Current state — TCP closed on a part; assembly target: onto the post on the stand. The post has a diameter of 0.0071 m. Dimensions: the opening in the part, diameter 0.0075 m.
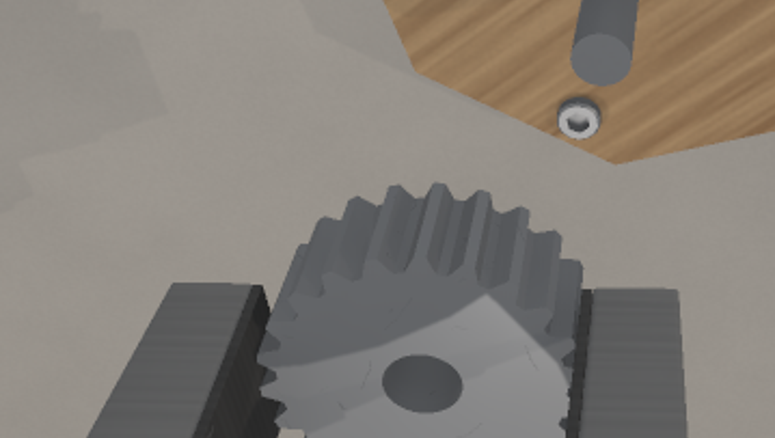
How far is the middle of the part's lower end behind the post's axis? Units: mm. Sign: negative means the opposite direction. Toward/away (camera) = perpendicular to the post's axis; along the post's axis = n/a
15

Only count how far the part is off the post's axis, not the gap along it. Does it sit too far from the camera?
Yes.

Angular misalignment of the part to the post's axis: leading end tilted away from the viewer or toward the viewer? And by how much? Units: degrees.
0.5 degrees away

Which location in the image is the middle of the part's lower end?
(440, 304)

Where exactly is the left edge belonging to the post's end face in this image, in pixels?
(570, 53)

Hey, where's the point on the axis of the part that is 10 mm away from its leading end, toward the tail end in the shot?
(423, 380)

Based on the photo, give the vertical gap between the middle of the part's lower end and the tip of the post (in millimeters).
27

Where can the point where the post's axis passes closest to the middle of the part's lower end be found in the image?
(577, 212)

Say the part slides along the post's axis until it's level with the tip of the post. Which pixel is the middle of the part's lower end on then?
(485, 143)
